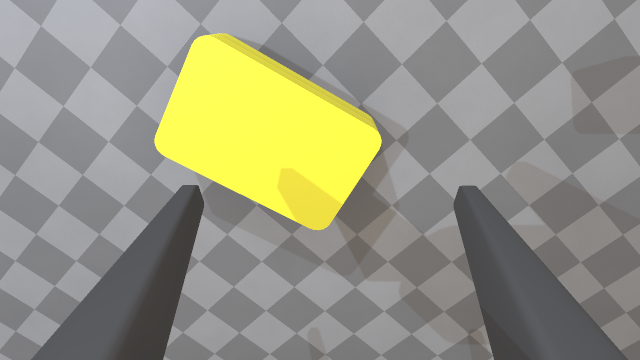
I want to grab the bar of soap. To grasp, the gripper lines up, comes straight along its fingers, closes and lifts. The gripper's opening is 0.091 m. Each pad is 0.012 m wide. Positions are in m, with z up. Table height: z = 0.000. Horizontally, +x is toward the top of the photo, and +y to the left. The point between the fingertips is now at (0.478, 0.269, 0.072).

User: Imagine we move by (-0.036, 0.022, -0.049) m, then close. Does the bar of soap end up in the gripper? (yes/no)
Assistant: no

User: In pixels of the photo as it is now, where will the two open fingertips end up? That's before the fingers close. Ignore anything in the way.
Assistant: (198, 216) and (373, 217)

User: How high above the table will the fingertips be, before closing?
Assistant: 0.023 m
